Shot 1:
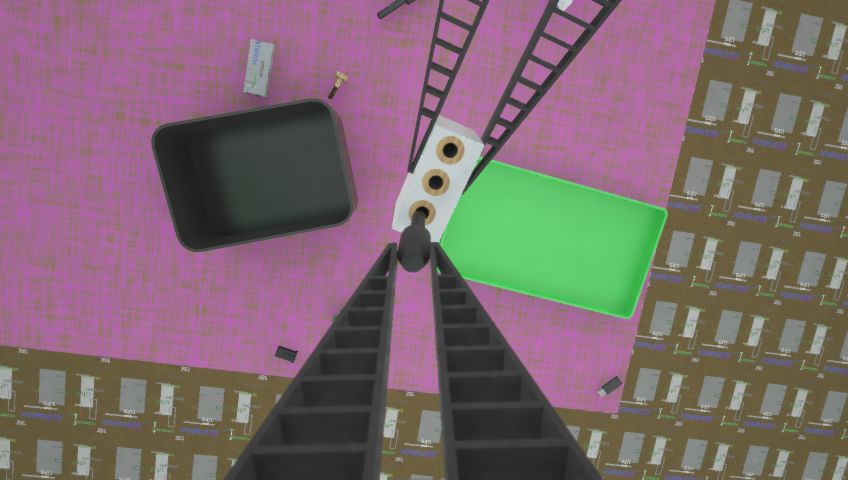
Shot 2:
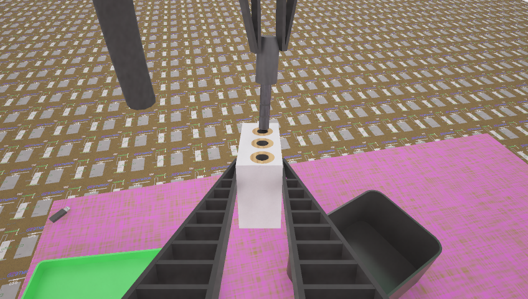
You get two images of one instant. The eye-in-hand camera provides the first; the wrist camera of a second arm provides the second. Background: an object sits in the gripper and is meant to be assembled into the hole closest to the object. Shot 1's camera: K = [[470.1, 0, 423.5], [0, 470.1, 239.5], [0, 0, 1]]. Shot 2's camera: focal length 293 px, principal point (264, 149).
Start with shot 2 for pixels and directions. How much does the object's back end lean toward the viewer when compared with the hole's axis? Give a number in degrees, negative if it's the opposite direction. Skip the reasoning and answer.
+1
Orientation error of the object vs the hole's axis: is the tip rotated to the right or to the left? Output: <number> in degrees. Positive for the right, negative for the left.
-3
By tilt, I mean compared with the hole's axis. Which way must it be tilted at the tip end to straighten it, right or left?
right
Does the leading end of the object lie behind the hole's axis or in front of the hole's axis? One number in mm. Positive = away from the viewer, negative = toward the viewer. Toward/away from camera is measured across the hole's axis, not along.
+2.0
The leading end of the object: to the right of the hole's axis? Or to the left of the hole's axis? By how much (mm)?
0.7 mm right
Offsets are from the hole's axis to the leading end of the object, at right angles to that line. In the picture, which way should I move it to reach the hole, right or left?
left
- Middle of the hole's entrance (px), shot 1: (422, 213)
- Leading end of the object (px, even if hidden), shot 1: (419, 216)
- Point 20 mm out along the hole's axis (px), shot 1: (422, 228)
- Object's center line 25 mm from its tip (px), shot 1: (416, 234)
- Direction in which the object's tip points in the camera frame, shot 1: [0.03, -0.35, 0.94]
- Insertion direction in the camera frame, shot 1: [-0.01, -0.38, 0.93]
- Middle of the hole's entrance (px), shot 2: (262, 131)
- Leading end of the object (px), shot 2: (263, 129)
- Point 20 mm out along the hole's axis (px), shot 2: (262, 100)
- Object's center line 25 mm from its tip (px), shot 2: (265, 90)
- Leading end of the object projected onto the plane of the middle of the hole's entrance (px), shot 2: (263, 129)
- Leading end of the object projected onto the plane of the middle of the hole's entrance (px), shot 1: (419, 216)
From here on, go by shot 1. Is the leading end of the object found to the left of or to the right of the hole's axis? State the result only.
Left
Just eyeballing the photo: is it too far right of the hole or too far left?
It's too far left.
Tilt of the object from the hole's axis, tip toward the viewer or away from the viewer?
Away
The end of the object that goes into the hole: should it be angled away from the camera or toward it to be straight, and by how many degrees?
Toward the camera, 2°
